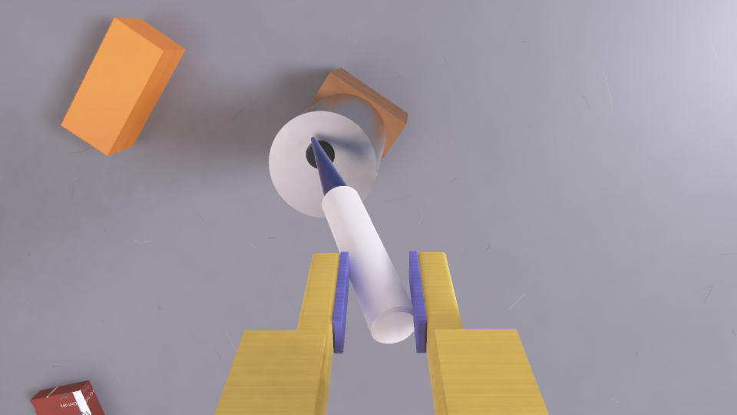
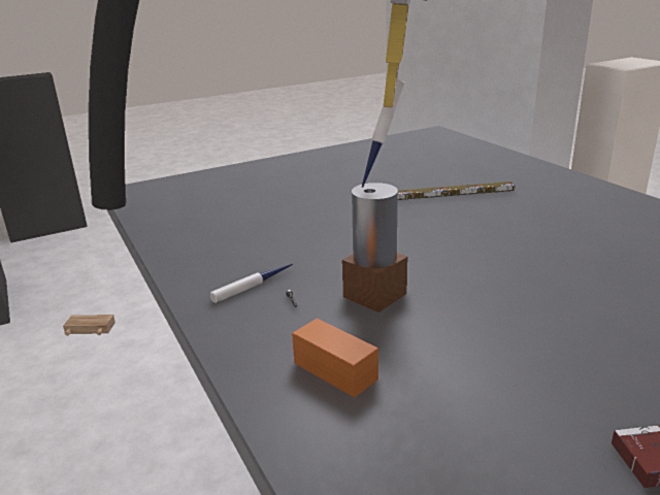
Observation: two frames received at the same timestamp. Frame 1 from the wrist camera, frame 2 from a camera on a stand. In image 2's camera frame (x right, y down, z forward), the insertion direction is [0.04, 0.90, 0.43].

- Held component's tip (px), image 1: (313, 139)
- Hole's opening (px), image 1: (320, 154)
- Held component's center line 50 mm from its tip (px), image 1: (341, 204)
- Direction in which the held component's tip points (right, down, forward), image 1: [-0.27, -0.55, 0.79]
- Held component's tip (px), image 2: (362, 187)
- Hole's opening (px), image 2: (369, 190)
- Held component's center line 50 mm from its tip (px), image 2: (378, 139)
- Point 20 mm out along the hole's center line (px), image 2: (369, 171)
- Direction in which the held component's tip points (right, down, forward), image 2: [-0.31, 0.94, 0.13]
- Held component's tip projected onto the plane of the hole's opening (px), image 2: (362, 191)
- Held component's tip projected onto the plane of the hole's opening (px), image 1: (314, 137)

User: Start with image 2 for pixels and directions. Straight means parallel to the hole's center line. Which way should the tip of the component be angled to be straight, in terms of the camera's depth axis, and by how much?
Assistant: Away from the camera, 19°

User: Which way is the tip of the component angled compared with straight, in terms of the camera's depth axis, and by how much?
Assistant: Toward the camera, 19°

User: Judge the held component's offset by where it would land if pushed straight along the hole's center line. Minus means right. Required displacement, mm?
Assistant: -7.6 mm

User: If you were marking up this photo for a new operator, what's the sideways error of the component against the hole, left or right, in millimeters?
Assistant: Left, 7.6 mm

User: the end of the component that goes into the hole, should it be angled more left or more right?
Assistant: right

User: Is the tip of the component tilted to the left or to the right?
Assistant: The tip is tilted to the left.

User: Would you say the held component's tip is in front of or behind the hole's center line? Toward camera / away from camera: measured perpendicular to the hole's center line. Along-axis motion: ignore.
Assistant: In front

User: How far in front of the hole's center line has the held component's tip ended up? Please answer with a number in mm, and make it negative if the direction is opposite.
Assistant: 1.4

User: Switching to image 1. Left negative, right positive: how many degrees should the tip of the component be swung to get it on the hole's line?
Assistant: 20°

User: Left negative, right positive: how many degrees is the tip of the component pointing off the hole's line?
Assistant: -20°
